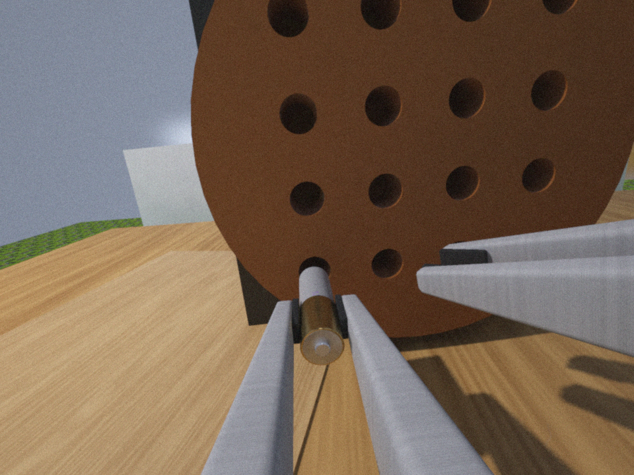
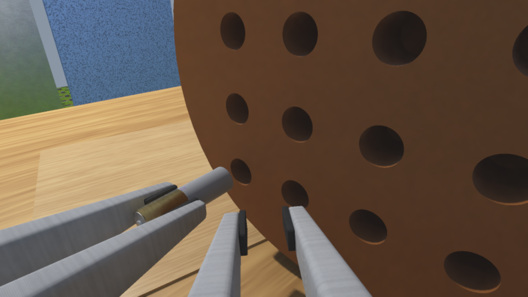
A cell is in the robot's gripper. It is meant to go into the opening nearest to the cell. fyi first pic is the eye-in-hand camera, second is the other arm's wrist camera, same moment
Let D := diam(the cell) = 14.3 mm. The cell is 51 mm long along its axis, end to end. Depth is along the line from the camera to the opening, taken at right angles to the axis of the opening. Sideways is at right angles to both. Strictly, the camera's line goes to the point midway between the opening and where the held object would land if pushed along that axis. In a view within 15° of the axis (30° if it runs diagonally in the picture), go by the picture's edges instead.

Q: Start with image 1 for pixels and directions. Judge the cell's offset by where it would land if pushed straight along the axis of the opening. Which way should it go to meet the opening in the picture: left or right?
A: Right
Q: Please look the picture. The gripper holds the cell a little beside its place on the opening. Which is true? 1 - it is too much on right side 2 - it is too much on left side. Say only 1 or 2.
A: 2
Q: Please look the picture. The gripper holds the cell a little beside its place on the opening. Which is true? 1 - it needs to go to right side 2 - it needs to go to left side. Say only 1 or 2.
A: 1
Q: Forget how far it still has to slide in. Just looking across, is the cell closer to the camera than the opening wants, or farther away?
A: closer
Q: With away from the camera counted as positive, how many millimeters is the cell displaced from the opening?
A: -0.9 mm
